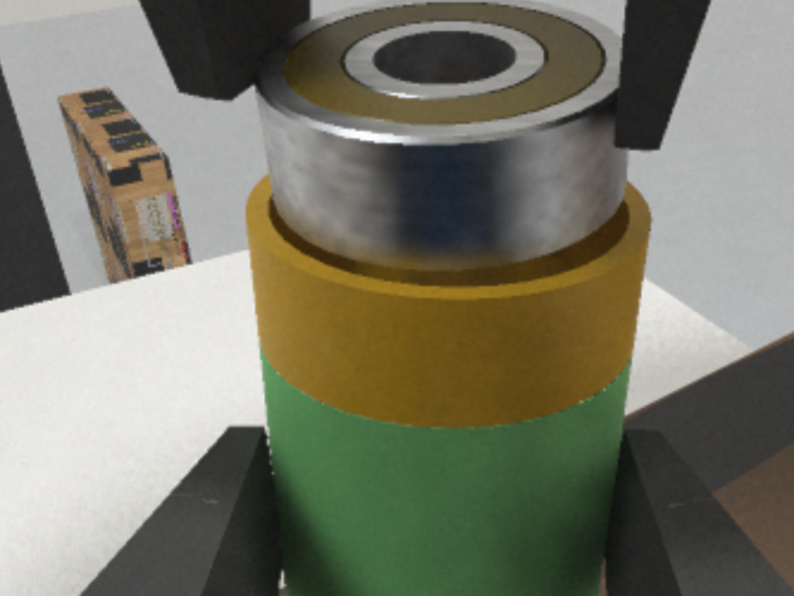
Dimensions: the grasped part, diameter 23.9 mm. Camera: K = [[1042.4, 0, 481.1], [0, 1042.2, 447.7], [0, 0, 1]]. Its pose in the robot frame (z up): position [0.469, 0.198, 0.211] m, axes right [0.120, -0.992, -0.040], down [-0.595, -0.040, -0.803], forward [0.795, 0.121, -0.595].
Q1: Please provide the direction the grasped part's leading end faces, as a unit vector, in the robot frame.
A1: [0.08, 0.03, -1.00]

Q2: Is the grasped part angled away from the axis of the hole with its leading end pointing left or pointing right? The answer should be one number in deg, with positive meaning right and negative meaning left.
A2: +3

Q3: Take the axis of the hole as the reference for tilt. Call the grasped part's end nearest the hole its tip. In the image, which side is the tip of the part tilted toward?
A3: Right

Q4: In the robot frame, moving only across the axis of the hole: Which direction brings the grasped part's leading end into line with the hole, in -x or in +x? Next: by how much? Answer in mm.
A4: 0.0 mm

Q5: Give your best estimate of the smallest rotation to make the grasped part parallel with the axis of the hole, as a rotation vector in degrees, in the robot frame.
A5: [2, 5, 0]

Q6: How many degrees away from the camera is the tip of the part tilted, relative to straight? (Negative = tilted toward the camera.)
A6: 5°

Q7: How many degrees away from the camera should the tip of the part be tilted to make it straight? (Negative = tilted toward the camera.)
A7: -5°

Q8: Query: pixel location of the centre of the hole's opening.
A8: (450, 202)

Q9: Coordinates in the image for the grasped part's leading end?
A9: (449, 177)

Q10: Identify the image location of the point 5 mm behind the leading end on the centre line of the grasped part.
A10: (446, 106)

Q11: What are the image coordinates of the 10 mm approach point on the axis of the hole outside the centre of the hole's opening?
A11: (452, 54)

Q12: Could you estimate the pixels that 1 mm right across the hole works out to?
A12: 14.5

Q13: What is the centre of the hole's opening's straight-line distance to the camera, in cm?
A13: 7.4 cm

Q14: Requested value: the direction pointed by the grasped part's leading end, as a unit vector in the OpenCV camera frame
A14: [0.02, 0.75, 0.66]

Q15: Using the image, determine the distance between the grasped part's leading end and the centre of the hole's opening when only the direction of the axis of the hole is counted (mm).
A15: 1.8 mm

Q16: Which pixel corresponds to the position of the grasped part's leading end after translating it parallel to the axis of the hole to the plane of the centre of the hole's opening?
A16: (449, 203)

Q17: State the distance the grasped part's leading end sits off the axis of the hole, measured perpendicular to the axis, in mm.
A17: 0.1 mm
